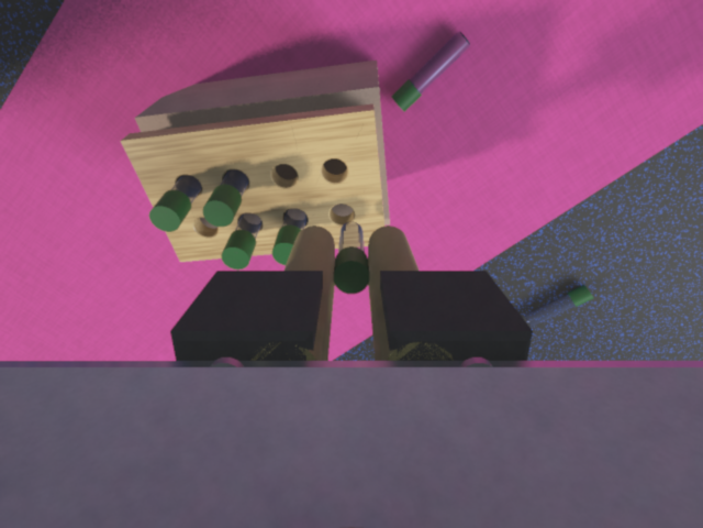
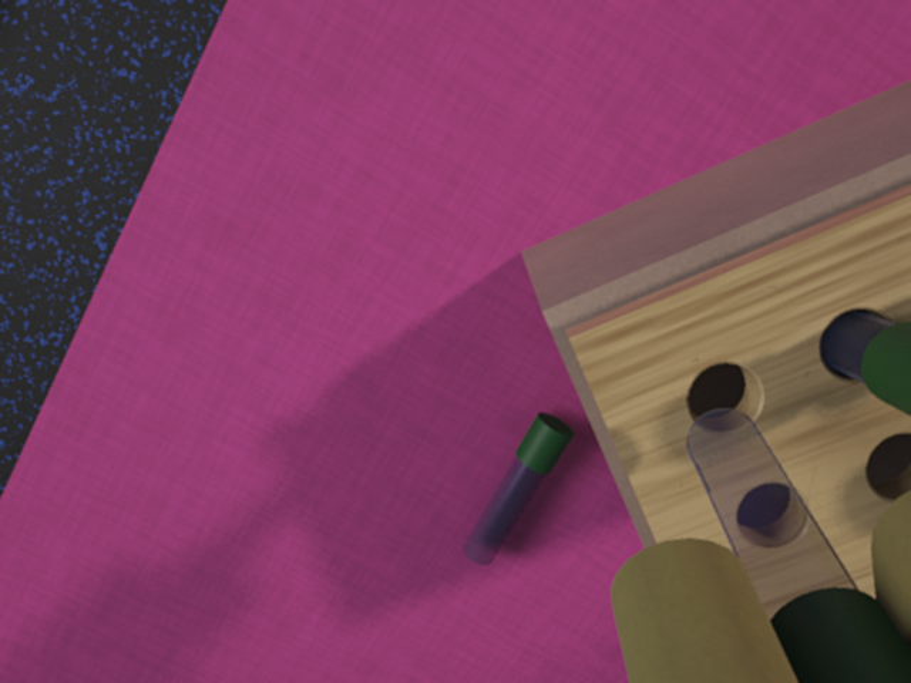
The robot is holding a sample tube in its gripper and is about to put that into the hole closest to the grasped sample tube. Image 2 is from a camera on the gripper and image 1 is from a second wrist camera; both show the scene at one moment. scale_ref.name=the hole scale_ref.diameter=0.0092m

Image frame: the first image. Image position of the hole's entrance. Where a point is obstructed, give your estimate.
(341, 214)

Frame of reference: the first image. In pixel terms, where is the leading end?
(351, 231)

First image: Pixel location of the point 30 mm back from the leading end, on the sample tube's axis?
(351, 264)

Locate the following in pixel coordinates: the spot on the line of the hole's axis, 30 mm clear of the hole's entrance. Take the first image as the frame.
(337, 265)

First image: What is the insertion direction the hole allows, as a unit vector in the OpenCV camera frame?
[0.03, -0.62, 0.78]

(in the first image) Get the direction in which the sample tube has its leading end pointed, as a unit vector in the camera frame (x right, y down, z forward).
[0.00, -0.38, 0.92]

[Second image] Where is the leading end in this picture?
(719, 435)

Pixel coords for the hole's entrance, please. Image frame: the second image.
(725, 398)

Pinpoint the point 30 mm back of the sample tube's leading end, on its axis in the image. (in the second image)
(834, 648)

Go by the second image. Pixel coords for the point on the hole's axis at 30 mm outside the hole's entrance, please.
(820, 484)

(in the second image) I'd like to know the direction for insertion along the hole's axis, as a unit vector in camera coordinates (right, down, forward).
[0.06, -0.18, 0.98]

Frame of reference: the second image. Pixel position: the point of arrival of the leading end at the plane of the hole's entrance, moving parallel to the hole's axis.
(695, 408)

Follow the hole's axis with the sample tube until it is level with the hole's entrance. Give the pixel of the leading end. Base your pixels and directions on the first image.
(352, 214)

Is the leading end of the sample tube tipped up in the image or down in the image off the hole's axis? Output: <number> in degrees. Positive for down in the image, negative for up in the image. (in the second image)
-16

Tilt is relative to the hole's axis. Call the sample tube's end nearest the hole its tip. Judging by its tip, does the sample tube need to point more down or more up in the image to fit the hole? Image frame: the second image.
down

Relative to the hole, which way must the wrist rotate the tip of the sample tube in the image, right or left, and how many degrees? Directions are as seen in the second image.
Right, 3 degrees

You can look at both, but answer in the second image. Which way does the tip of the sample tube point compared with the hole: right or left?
Left

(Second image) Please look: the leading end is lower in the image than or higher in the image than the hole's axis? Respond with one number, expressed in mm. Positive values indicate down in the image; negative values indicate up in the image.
1.4

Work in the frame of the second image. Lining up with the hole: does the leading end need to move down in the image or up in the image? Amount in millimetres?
up, 1.4 mm

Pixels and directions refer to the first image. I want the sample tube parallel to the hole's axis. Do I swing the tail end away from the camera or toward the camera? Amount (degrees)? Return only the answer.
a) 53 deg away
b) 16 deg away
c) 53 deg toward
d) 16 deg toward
b

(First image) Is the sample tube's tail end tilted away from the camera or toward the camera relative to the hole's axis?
toward
